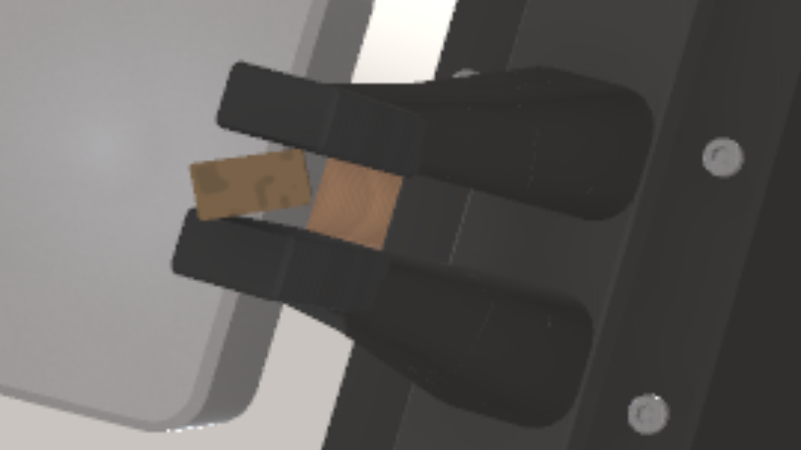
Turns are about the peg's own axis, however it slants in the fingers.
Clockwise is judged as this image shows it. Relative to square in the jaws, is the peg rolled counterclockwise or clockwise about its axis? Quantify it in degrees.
25° counterclockwise
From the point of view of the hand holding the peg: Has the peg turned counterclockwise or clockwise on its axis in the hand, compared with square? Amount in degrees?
25° clockwise
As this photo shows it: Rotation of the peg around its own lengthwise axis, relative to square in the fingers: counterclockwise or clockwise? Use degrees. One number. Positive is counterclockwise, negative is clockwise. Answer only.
25
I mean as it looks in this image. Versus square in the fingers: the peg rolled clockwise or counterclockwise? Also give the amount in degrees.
25° counterclockwise
